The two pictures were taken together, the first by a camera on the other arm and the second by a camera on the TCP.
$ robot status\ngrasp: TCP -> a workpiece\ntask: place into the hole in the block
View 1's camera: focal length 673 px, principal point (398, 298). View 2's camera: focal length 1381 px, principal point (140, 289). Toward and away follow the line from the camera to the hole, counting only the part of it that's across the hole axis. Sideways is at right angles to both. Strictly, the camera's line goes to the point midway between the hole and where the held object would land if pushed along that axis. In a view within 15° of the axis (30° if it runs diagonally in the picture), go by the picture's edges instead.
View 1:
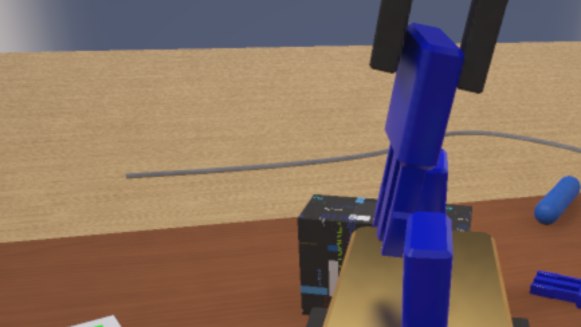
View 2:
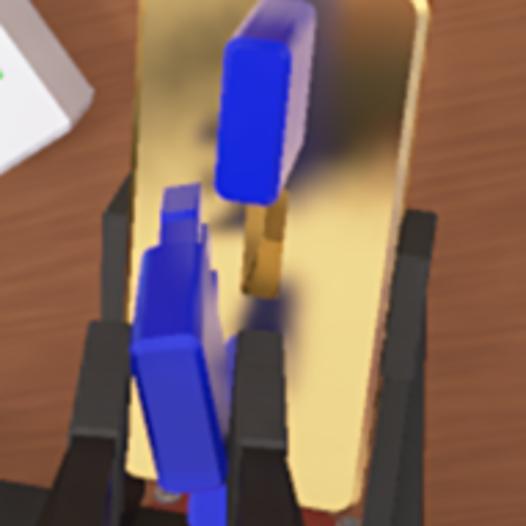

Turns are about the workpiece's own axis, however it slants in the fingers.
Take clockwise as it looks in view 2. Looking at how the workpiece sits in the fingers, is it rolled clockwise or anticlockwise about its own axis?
Anticlockwise

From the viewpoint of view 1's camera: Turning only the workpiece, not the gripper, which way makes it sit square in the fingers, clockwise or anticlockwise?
Clockwise

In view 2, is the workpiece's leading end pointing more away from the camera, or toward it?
Away

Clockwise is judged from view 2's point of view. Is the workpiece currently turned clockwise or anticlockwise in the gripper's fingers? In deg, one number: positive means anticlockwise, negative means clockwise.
13

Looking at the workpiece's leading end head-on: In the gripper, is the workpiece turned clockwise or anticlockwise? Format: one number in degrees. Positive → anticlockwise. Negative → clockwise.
-13
